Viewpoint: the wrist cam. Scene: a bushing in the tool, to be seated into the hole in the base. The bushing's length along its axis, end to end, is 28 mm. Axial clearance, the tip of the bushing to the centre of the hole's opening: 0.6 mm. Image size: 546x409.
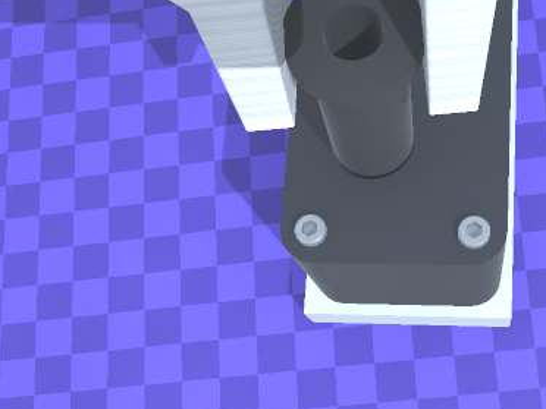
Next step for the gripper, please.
Tilt the bushing's upper end 3.2 degrees left, pivoting on its tip. Then slide it straight in.

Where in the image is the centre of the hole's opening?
(372, 139)

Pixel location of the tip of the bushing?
(372, 137)

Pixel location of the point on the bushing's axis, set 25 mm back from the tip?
(355, 45)

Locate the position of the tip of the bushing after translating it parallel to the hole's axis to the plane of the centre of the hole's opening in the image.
(372, 139)

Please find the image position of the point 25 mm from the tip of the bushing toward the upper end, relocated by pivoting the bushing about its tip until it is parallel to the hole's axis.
(344, 46)
